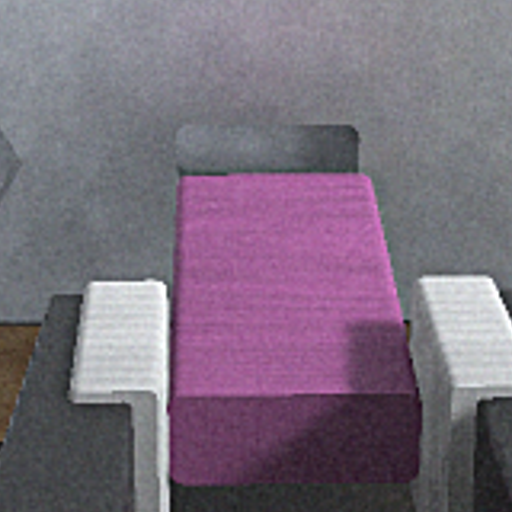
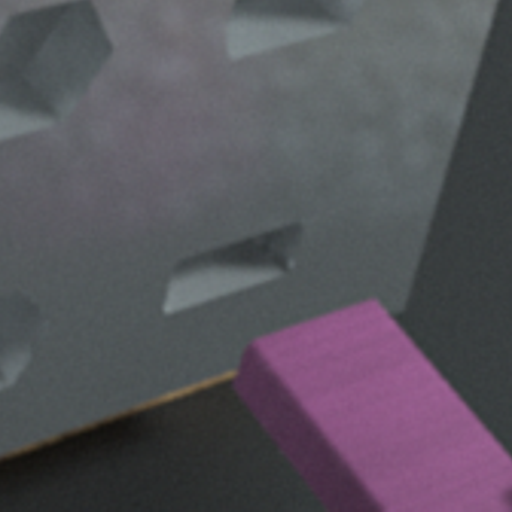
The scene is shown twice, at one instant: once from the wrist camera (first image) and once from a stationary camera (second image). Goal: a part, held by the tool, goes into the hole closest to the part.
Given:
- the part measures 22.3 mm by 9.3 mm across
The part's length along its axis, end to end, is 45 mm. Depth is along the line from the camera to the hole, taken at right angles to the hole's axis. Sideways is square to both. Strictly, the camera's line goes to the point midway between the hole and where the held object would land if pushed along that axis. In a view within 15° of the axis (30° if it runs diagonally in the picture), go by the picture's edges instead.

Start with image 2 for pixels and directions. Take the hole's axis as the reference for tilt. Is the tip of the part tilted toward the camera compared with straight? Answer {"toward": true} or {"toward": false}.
{"toward": true}
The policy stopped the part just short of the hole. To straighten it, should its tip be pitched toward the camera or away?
Its tip should be pitched away from the camera.
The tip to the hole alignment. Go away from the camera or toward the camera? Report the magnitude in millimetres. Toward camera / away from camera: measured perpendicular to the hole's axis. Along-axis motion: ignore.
Toward, 0.1 mm
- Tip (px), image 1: (274, 211)
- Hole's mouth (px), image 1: (267, 162)
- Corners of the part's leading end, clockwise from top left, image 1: (176, 175), (372, 174), (370, 247), (177, 248)
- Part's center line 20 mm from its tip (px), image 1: (281, 299)
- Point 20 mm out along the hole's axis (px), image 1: (275, 224)
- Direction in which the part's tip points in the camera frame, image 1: [0.00, -0.37, 0.93]
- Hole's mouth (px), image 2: (235, 266)
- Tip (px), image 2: (305, 343)
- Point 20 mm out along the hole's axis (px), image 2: (323, 362)
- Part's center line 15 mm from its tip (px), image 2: (372, 426)
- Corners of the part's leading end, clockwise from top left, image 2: (246, 342), (378, 297), (360, 344), (230, 390)
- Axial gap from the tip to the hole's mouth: 16.0 mm
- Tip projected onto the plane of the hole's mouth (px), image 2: (234, 267)
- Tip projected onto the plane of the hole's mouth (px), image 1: (267, 163)
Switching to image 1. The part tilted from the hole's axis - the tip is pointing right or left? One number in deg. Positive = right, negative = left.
1.3
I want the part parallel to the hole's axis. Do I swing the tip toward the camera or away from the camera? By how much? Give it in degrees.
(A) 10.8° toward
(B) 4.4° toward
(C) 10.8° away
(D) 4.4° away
D
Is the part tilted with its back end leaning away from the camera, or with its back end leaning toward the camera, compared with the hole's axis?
Away
